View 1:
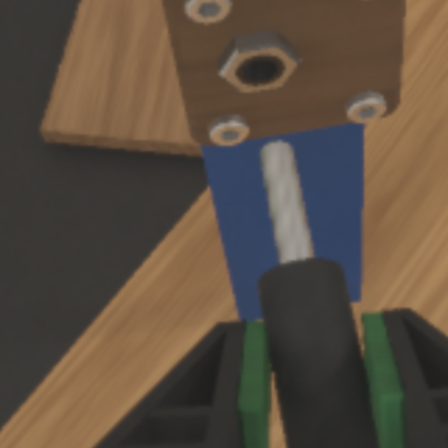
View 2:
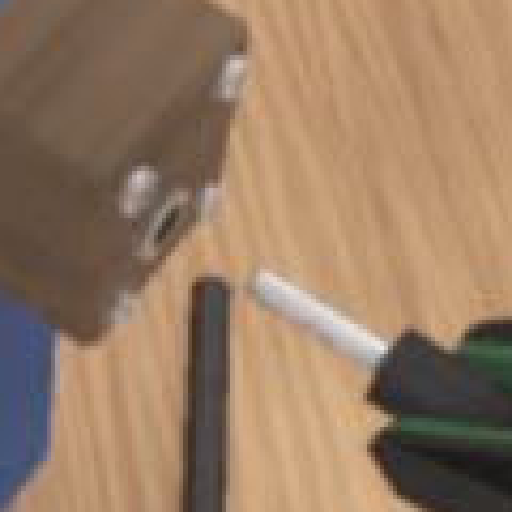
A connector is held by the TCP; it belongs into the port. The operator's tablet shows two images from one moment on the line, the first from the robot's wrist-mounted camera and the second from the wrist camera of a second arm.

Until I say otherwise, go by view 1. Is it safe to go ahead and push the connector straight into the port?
Yes. It's lined up and straight, so guide it straight in.
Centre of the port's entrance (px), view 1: (260, 70)
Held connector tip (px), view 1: (275, 147)
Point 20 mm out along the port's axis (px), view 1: (286, 204)
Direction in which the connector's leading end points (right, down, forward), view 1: [-0.19, -0.74, 0.65]
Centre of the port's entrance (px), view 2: (166, 226)
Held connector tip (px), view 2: (251, 279)
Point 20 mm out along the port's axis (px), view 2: (311, 316)
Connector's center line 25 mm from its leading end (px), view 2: (440, 396)
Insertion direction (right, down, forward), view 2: [-0.82, -0.50, 0.27]
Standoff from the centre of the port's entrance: 11.9 mm
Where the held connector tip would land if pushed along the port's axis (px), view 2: (166, 226)
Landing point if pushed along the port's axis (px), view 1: (260, 70)
